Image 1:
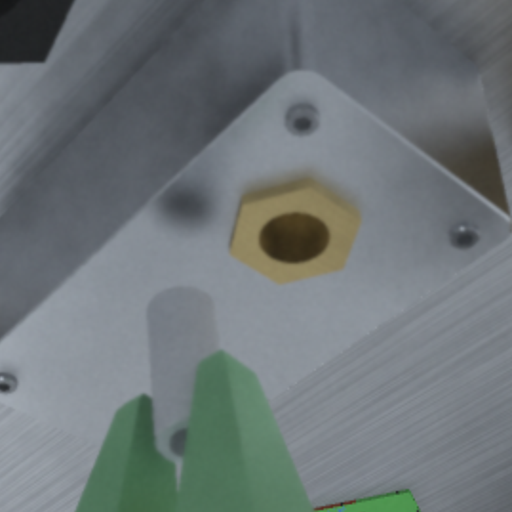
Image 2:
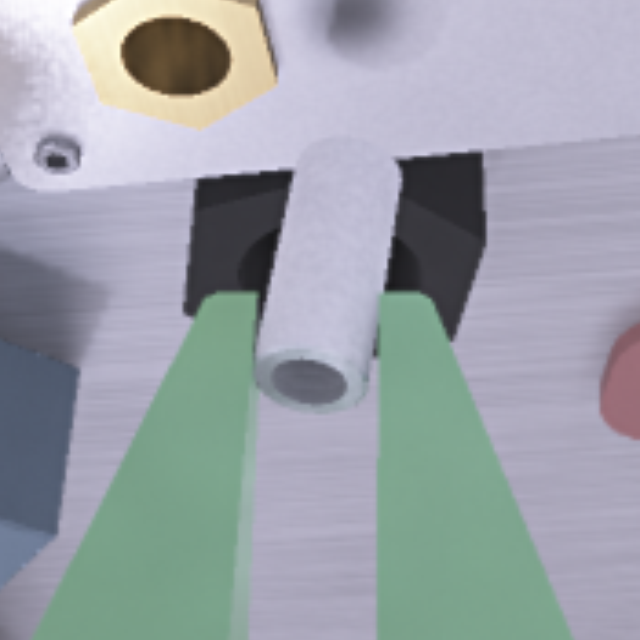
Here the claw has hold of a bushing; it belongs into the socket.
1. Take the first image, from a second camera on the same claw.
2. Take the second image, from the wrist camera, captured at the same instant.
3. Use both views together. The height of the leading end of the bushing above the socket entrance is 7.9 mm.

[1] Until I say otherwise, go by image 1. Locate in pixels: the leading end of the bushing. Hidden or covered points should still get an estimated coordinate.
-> [181, 311]
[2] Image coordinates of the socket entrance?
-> [294, 238]
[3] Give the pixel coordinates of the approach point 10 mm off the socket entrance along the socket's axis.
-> [297, 296]
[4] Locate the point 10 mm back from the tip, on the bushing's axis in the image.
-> [186, 368]
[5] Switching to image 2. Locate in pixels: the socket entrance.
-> [176, 57]
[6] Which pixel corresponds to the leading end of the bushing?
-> [348, 173]
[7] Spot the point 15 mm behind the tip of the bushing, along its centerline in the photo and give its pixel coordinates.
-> [321, 314]
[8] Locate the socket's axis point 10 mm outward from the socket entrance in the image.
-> [166, 145]
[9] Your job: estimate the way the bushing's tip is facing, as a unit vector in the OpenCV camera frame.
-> [0.12, -0.78, 0.62]
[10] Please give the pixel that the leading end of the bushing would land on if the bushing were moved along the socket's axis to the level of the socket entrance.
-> [350, 105]
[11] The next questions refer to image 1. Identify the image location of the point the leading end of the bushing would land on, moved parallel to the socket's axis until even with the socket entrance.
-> [182, 266]
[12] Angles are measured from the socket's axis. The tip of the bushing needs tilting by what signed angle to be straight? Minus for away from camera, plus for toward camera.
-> +4°
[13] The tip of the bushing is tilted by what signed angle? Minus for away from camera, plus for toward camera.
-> -4°
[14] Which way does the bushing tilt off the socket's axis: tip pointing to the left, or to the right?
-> left
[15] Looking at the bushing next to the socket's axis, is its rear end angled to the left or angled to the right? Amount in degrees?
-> right, 6°
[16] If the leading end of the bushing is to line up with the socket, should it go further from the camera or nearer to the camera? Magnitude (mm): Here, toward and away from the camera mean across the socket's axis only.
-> nearer, 5 mm
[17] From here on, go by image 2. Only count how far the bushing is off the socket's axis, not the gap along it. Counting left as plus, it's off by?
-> -15 mm
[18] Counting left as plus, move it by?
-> 15 mm
